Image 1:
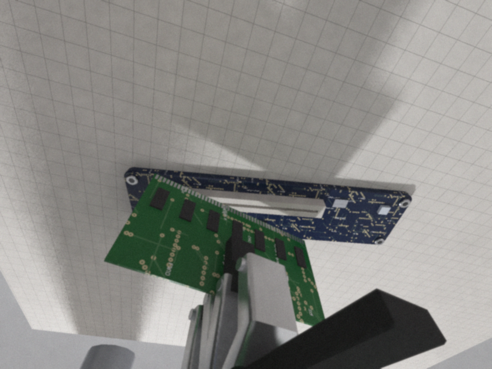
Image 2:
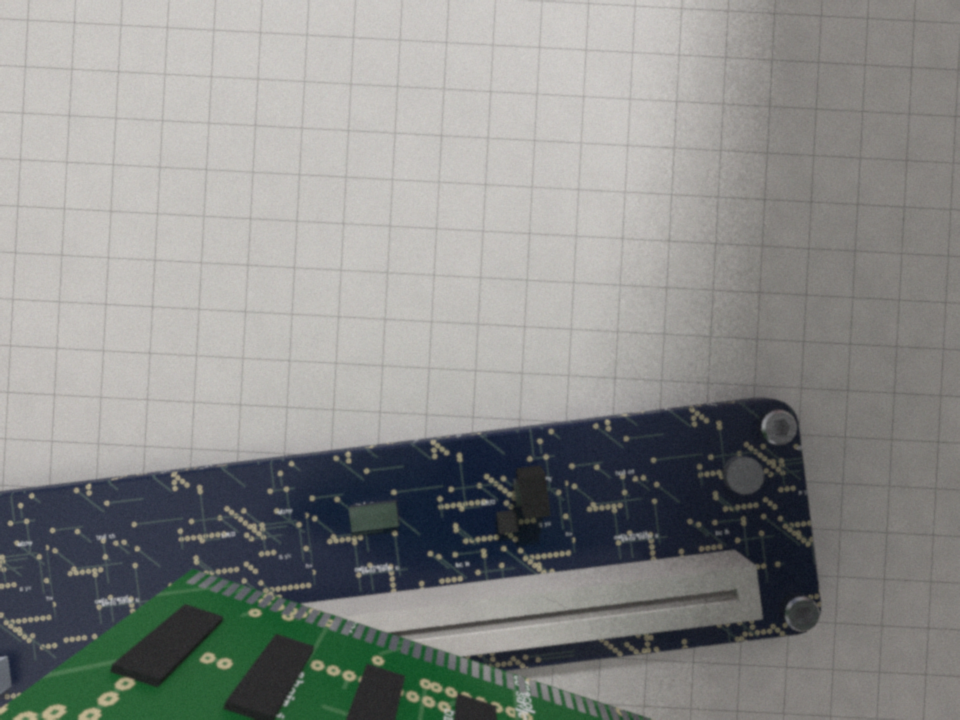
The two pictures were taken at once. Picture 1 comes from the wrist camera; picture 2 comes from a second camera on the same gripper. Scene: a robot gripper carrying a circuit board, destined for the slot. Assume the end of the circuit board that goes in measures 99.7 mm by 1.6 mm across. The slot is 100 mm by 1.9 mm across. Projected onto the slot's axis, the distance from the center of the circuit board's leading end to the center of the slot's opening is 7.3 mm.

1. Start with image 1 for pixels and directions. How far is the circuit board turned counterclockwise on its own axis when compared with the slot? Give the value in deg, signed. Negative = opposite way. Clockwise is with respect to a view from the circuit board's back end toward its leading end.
-25
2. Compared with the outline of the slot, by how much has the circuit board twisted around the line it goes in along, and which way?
Clockwise, 25°.
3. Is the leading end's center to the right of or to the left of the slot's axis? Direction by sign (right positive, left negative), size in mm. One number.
-0.5
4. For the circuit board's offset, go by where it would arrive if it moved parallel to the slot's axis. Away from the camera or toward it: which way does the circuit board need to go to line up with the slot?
away
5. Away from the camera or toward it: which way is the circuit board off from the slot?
toward
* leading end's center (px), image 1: [237, 211]
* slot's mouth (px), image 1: [238, 205]
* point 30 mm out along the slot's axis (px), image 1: [236, 243]
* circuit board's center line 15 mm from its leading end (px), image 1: [236, 230]
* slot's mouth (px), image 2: [469, 628]
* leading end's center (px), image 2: [473, 664]
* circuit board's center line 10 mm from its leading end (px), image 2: [472, 710]
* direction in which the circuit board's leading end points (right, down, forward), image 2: [0.00, 0.00, 1.00]
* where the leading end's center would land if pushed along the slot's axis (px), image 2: [473, 637]
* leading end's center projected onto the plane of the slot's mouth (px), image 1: [237, 203]
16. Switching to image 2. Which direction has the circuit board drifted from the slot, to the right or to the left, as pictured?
It has drifted to the right.
